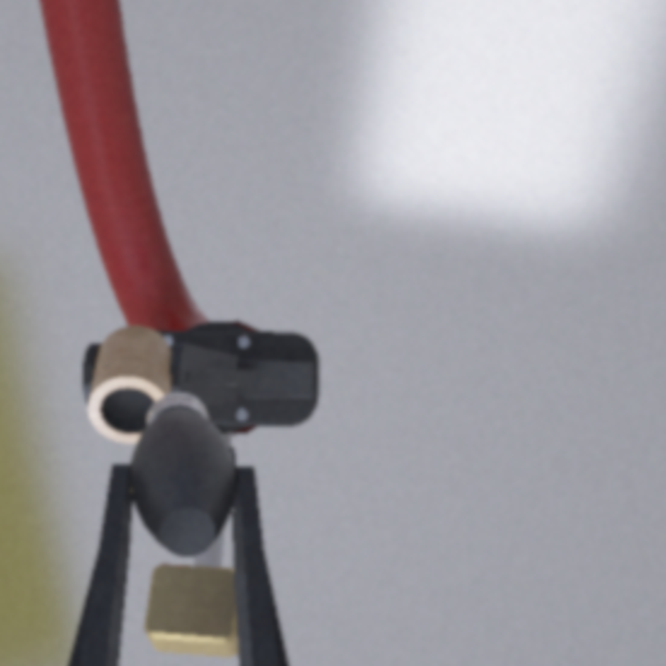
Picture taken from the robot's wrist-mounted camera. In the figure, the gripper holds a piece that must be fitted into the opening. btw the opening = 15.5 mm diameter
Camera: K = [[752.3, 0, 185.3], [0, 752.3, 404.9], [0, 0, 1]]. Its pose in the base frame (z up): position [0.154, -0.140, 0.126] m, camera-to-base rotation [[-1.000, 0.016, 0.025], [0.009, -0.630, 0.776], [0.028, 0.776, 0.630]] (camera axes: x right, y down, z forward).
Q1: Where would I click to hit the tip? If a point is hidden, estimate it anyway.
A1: (177, 420)
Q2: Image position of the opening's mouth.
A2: (129, 411)
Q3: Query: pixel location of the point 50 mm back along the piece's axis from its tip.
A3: (186, 523)
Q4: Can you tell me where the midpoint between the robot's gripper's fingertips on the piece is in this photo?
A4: (182, 484)
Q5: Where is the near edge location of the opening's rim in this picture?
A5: (130, 386)
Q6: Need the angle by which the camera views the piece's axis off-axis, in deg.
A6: 19 degrees
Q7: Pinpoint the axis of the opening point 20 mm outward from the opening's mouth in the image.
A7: (122, 460)
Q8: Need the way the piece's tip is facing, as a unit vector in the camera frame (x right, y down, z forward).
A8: [-0.04, -0.31, 0.95]
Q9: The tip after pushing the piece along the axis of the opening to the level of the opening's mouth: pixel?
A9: (179, 363)
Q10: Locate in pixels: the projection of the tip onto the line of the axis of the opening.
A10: (121, 471)
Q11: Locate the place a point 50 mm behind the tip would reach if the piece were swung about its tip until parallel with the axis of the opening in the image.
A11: (172, 597)
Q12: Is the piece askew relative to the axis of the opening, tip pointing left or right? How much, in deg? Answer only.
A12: left, 1 degree
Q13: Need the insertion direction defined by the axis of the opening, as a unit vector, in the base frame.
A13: [0.00, 1.00, 0.07]
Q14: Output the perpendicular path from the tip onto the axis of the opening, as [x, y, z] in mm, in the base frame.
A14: [13.6, -1.0, 14.3]
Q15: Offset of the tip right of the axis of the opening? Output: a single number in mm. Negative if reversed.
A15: 11.8
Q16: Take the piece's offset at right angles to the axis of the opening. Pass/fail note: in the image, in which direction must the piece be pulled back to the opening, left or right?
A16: Left
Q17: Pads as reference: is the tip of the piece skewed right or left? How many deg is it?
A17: left, 2 degrees
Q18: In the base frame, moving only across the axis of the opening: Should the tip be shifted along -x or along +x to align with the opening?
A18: +x
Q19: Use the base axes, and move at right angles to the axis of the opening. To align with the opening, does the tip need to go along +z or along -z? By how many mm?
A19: +z, 14.3 mm
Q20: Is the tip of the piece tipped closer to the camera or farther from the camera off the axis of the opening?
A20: farther
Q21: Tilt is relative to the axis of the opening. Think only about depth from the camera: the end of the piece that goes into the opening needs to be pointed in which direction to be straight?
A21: Toward the camera
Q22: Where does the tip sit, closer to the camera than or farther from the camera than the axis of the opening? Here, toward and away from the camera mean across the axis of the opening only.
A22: closer
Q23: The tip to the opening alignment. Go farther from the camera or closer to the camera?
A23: farther
